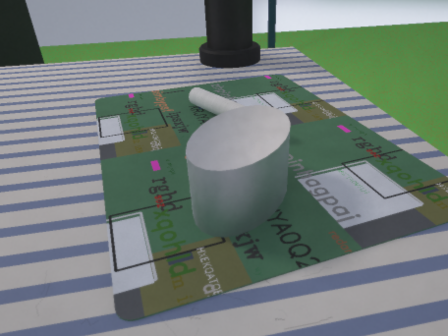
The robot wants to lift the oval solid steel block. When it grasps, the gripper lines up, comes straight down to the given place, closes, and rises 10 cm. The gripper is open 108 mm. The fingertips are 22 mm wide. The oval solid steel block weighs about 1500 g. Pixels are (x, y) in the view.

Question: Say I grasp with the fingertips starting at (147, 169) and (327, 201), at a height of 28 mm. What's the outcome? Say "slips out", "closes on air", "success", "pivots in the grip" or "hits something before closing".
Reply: slips out
